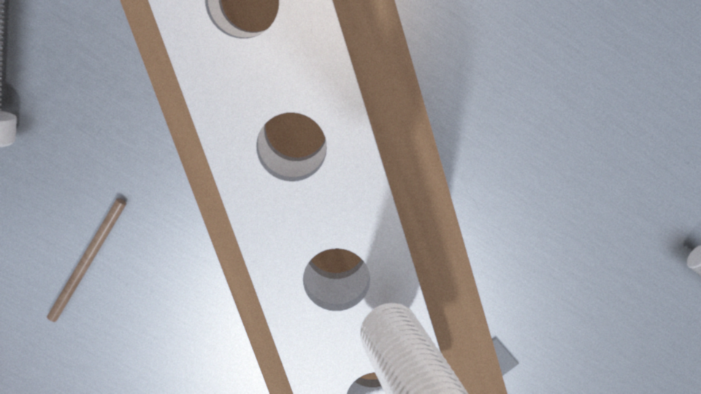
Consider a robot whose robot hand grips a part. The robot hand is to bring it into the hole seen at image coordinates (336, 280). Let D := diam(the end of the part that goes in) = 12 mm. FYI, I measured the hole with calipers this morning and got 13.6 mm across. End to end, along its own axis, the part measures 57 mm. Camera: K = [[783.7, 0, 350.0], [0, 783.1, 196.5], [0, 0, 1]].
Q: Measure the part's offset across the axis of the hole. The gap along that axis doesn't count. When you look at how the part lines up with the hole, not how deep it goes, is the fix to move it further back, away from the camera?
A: No
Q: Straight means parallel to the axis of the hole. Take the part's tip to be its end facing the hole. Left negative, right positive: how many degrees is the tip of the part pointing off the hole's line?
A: -10.0°
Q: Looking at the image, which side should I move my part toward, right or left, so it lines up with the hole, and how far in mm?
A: Left, 9 mm
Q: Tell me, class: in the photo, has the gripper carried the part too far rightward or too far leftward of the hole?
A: It has carried it too far rightward.
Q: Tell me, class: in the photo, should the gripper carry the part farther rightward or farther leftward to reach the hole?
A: It should carry it farther leftward.
